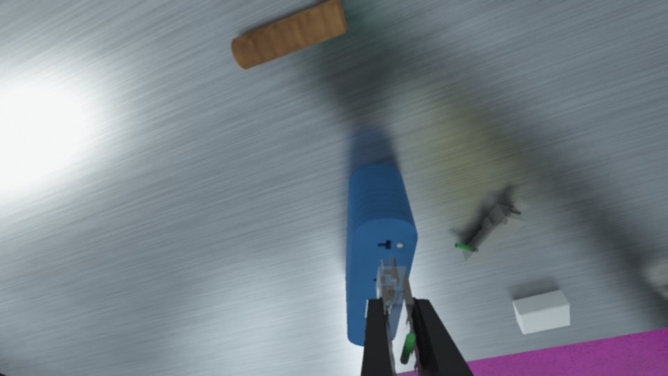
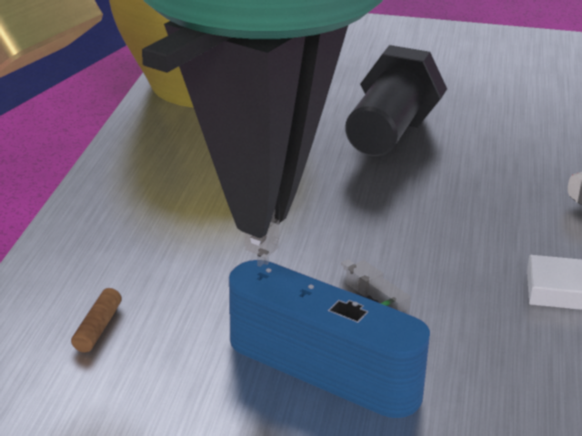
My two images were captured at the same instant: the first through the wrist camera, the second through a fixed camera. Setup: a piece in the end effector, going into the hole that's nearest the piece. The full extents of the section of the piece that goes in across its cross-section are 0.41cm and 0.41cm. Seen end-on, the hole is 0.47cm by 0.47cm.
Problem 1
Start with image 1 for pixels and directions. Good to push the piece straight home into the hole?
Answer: Yes. It's lined up and straight, so guide it straight in.
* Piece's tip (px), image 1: [387, 258]
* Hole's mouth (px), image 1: [384, 244]
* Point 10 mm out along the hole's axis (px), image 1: [388, 268]
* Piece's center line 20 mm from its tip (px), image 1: [396, 315]
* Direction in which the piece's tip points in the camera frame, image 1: [0.00, -0.62, 0.78]
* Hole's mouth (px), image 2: [261, 277]
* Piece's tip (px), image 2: [261, 263]
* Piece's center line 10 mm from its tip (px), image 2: [261, 242]
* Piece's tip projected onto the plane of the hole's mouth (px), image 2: [261, 276]
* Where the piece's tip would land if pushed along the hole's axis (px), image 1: [385, 244]
